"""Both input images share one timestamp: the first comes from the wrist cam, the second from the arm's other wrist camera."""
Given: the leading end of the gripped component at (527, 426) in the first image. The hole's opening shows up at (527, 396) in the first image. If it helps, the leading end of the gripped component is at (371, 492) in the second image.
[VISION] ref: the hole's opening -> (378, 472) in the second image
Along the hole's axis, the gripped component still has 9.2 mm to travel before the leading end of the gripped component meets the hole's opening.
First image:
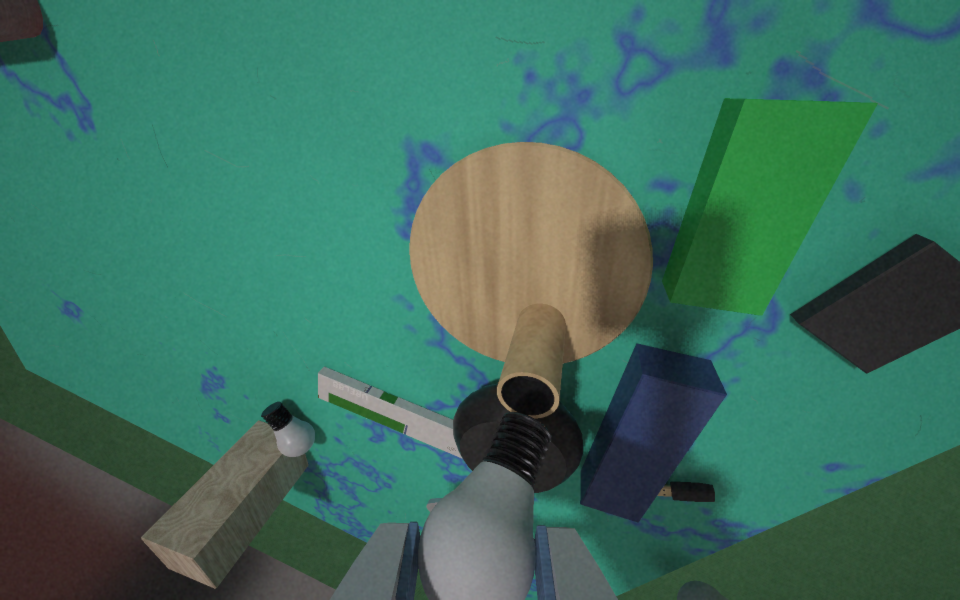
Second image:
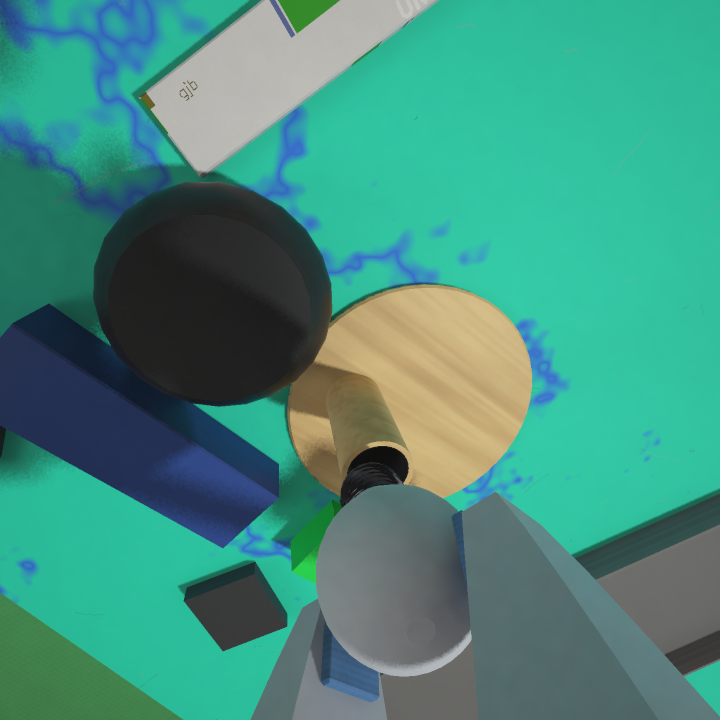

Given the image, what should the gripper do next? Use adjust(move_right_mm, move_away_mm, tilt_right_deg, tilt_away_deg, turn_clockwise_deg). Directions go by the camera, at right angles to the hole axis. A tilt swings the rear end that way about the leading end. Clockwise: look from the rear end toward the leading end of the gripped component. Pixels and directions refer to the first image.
adjust(-1.8, -3.6, 11, -15, 0)
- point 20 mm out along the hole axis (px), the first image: (517, 446)
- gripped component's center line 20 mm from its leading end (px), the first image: (501, 488)
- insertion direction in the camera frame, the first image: [0.26, -0.50, 0.83]
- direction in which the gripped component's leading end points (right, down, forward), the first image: [0.44, -0.66, 0.61]
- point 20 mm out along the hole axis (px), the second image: (395, 525)
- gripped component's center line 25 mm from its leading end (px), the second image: (388, 540)
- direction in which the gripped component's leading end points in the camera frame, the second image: [-0.11, -0.08, 0.99]
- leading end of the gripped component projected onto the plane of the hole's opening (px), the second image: (365, 470)
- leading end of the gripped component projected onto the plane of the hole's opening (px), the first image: (531, 404)
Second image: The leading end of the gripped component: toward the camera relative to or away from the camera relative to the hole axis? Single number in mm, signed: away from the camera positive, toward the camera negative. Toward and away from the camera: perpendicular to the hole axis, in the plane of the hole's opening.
-2
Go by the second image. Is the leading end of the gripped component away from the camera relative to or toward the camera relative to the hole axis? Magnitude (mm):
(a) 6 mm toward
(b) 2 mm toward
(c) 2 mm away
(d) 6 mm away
b
